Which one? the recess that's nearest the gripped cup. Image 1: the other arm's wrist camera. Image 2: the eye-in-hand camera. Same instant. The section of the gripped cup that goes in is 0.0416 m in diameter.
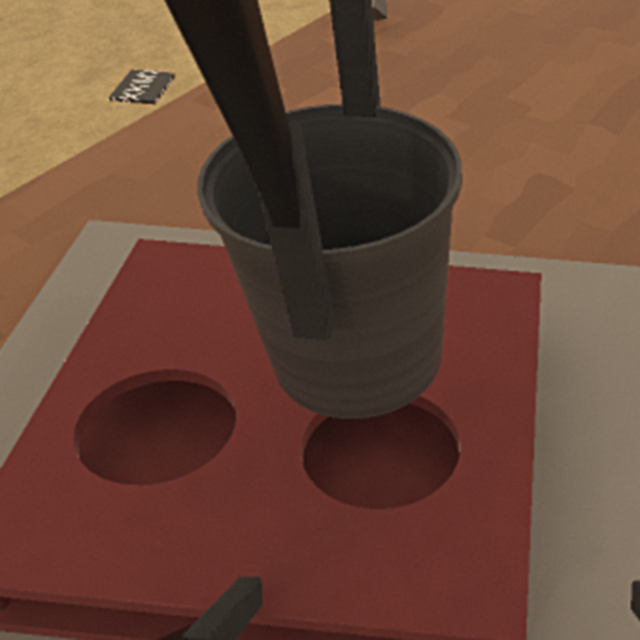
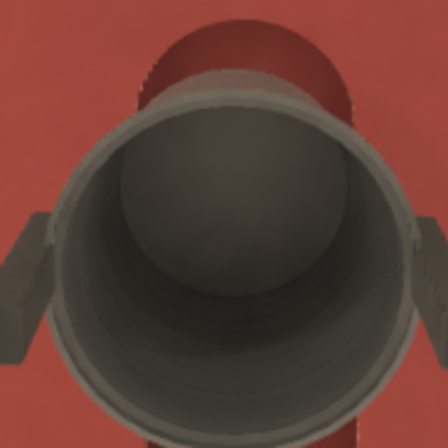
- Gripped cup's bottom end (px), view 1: (358, 355)
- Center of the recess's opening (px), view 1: (380, 445)
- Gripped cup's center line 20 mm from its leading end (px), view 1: (348, 290)
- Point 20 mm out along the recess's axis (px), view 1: (377, 394)
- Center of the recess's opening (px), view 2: (243, 130)
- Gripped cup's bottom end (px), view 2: (233, 186)
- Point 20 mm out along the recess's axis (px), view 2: (239, 148)
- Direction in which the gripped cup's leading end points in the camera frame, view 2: [0.00, -0.16, 0.99]
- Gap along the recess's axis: 32.0 mm
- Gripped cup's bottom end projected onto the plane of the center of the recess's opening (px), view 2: (240, 152)
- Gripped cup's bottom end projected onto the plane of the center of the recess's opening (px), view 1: (365, 441)
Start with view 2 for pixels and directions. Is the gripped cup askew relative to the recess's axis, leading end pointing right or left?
Left
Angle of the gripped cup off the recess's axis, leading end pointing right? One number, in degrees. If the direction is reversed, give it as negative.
-2
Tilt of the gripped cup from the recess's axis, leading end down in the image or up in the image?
Up
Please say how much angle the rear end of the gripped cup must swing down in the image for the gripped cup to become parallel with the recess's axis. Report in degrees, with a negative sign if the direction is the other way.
-2
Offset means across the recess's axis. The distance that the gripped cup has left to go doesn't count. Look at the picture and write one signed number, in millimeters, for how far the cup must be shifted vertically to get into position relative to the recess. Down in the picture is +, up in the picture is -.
-4.5 mm
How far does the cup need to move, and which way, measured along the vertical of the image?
4.5 mm toward the top
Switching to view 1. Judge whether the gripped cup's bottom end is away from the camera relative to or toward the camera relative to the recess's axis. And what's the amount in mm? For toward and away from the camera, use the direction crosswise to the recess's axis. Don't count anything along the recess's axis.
1.7 mm away
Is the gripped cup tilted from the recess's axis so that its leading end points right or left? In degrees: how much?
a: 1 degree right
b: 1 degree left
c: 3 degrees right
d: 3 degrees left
c
